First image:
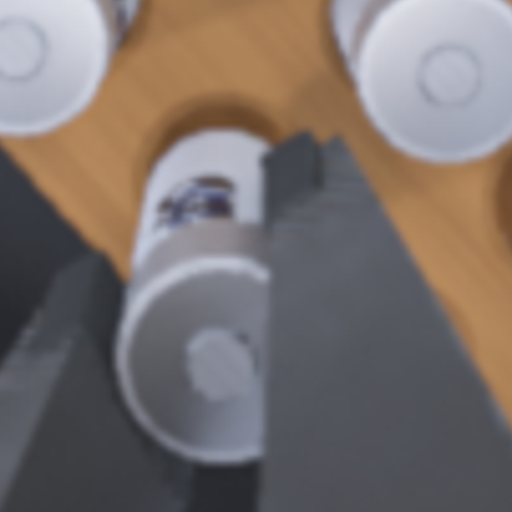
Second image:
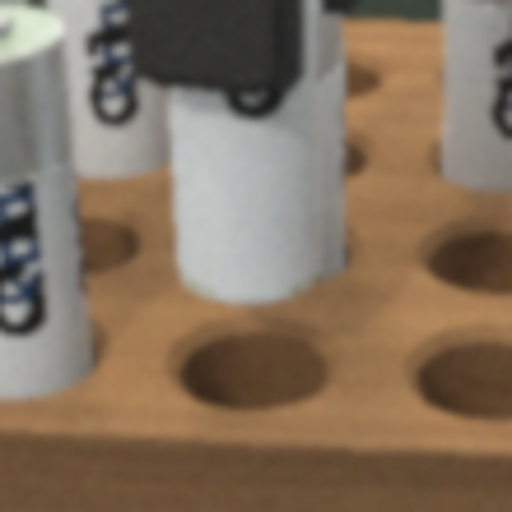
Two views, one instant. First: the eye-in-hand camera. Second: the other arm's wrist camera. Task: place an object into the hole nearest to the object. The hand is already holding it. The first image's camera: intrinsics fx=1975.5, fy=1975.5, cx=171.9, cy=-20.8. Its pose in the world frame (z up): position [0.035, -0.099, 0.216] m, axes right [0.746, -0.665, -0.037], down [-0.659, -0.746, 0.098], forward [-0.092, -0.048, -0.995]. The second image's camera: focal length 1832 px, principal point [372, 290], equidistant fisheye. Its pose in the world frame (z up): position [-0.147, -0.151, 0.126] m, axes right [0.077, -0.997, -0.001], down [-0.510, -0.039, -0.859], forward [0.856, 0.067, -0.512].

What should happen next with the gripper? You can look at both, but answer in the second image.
It's lined up and straight, so slide it straight in.
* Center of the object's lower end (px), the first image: [223, 206]
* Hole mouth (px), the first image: [224, 182]
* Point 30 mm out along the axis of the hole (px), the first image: [220, 254]
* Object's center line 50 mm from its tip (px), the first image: [221, 362]
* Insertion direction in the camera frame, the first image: [0.04, -0.10, 0.99]
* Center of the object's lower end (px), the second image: [250, 270]
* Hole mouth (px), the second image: [253, 360]
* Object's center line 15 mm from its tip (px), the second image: [246, 134]
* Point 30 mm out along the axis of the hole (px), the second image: [243, 95]
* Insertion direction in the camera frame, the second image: [0.00, 0.86, 0.51]
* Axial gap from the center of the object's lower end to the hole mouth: 11 mm
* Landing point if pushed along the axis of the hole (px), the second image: [254, 360]
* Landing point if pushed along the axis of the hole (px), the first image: [224, 182]
